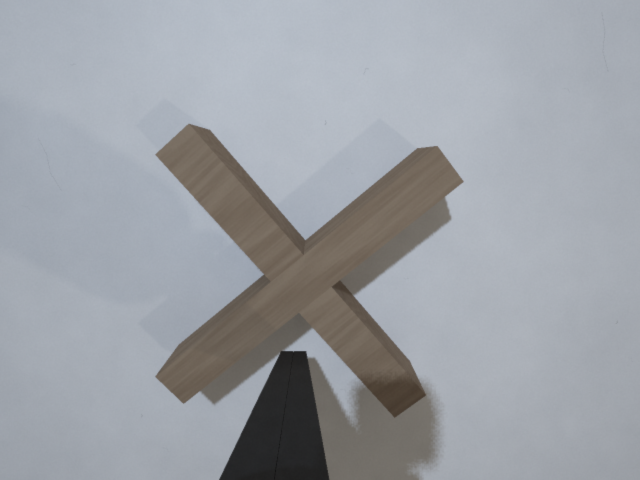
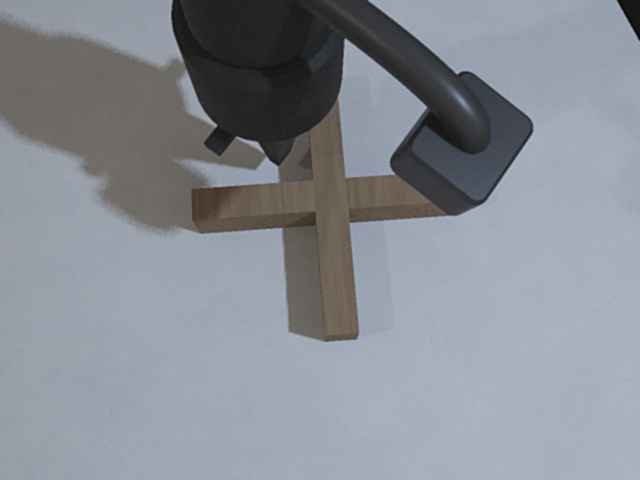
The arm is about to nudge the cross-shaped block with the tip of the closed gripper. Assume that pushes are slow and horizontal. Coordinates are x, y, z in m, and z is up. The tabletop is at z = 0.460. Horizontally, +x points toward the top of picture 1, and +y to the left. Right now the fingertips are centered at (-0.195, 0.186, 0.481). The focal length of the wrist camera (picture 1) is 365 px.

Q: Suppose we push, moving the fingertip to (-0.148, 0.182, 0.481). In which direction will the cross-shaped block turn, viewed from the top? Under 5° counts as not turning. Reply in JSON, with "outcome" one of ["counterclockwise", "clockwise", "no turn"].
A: {"outcome": "no turn"}
